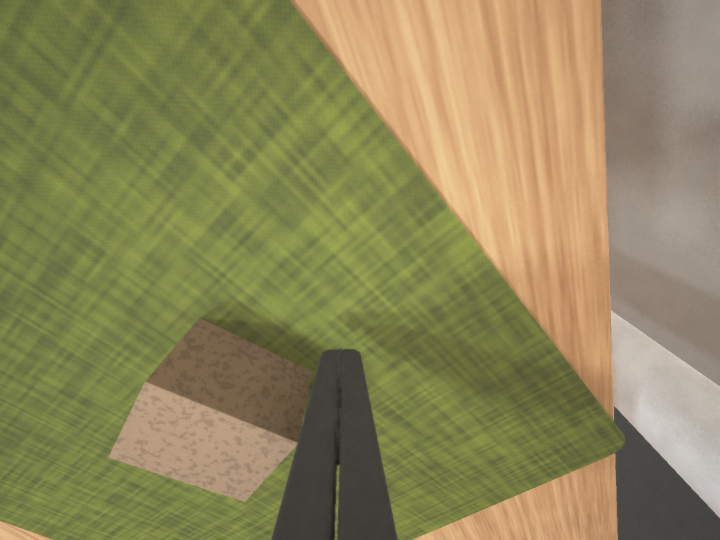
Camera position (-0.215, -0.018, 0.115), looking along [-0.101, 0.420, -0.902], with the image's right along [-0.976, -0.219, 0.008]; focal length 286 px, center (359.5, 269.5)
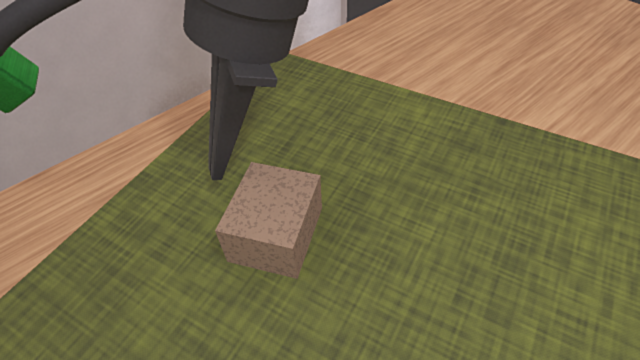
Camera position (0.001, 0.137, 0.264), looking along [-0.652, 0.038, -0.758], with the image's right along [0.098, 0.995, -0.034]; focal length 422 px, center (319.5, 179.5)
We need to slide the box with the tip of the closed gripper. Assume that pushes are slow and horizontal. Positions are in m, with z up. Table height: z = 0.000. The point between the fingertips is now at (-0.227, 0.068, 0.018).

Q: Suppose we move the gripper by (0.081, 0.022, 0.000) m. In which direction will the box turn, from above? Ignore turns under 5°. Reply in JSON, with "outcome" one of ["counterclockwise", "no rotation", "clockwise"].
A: {"outcome": "counterclockwise"}

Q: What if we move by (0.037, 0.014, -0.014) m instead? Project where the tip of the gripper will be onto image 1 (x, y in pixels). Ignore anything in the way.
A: (263, 343)

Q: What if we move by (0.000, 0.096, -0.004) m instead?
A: (310, 472)

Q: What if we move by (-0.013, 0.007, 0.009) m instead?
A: (366, 385)

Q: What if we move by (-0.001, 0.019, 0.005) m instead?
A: (335, 394)
